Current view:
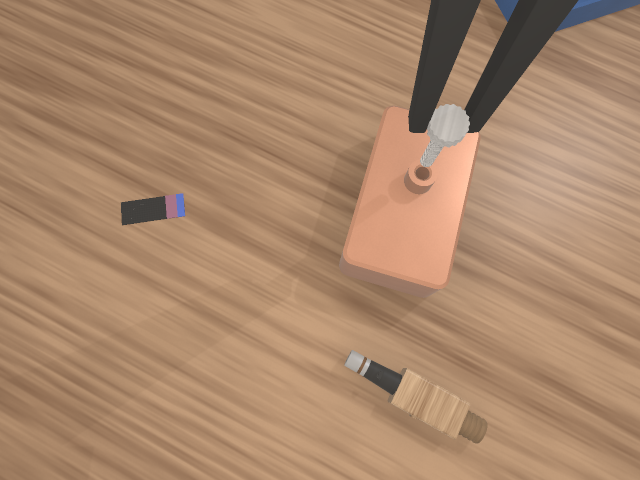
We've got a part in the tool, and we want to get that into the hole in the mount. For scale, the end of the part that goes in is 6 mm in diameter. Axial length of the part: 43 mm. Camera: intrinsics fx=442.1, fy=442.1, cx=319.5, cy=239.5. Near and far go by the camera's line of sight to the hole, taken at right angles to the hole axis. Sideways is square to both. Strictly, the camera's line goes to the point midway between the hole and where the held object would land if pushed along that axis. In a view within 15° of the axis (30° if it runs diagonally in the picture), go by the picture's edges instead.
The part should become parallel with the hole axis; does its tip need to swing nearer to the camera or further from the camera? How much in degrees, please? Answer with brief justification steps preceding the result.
If it were straight, the part would be seen about 29° from end-on
It's seen about 21° from end-on
Its top leans 29 - 21 = 8° nearer to the camera, so its tip points further from the camera
Final answer: 8 degrees nearer

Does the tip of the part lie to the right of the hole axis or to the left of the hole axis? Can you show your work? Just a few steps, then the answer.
Tip at (426, 161), hole at (423, 172)
Gap along the axis ≈ 10.5 mm
Pushed straight in, it lands at (420, 170)
Its miss has a component of 2.7 px to the left
Scale that way ≈ 2.11 px/mm
Offset = 2.7 / 2.11 = 1.3 mm
Final answer: Left
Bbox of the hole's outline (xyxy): [416, 165, 430, 178]
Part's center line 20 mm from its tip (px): (435, 145)
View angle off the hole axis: 28 degrees
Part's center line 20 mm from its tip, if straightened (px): (438, 140)
